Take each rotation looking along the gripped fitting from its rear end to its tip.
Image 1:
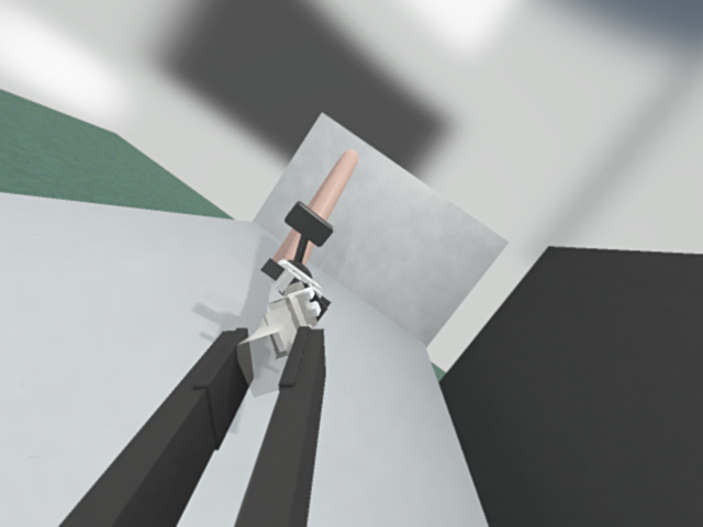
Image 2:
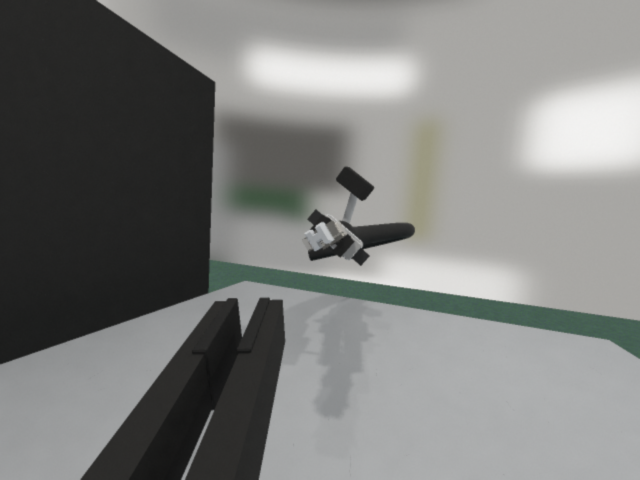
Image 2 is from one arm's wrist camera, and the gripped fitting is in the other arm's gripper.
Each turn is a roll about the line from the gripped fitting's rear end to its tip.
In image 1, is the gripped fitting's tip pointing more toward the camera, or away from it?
Away

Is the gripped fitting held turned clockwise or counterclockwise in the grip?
Counterclockwise
